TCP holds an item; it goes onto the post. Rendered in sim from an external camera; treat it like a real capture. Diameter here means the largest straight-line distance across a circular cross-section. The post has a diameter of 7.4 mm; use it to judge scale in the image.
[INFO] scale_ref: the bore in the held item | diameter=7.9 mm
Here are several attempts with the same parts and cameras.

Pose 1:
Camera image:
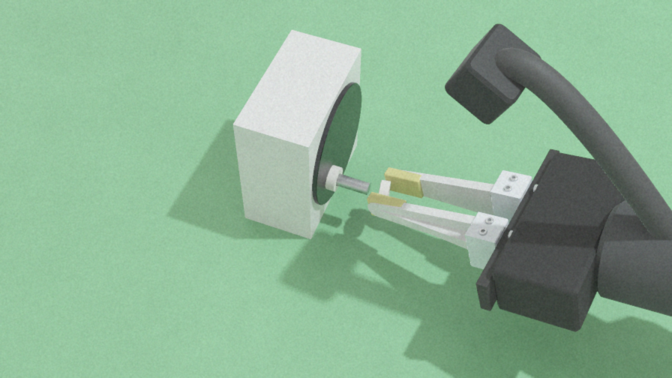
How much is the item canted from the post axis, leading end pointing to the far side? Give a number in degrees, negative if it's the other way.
-6
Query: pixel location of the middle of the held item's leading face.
[379, 192]
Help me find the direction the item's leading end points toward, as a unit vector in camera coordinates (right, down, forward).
[-0.98, -0.17, 0.11]
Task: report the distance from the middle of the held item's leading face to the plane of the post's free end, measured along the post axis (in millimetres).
6.6 mm

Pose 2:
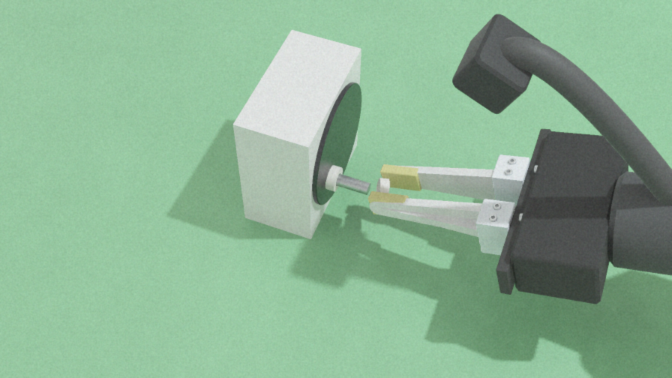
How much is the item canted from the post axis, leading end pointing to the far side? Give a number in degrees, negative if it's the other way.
-18
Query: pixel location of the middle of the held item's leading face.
[377, 190]
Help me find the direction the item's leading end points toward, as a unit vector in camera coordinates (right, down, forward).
[-0.99, -0.13, -0.10]
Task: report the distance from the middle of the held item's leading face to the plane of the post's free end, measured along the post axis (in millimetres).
5.1 mm

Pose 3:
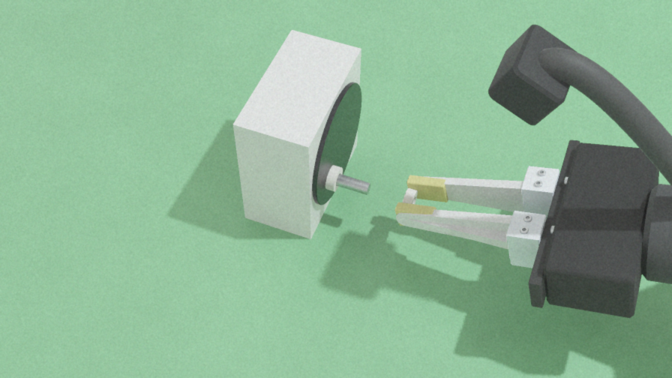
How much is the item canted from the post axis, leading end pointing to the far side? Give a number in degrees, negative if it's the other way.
0
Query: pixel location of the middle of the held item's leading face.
[404, 200]
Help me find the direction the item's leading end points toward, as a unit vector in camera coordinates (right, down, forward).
[-0.93, -0.29, 0.21]
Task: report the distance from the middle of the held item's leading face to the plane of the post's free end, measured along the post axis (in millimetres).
21.9 mm

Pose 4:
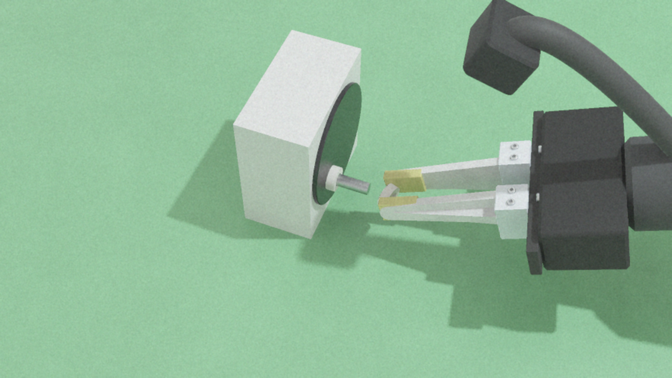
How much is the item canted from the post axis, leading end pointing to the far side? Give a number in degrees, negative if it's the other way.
8
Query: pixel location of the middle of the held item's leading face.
[384, 193]
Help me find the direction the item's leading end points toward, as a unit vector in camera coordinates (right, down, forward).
[-0.79, -0.51, 0.33]
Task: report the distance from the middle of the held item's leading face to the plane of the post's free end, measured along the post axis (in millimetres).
9.7 mm
